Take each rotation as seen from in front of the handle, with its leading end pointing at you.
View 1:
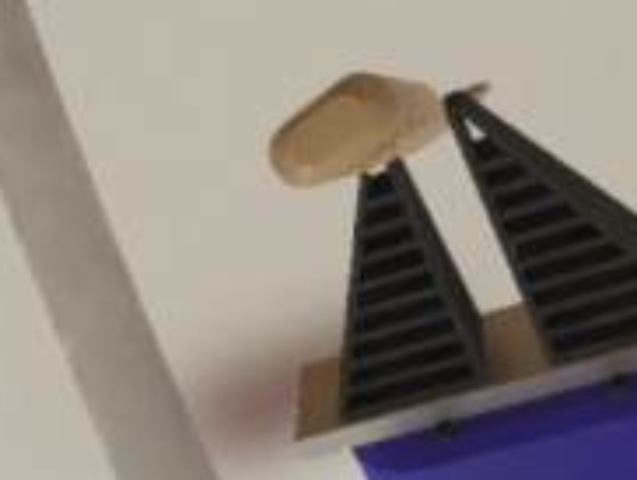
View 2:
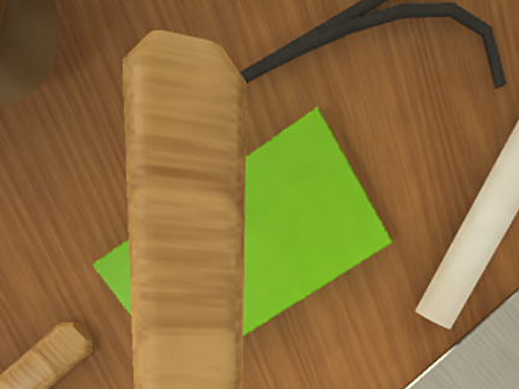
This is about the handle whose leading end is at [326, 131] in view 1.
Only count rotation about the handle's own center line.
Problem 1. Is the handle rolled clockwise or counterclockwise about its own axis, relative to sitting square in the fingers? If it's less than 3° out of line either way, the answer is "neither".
counterclockwise
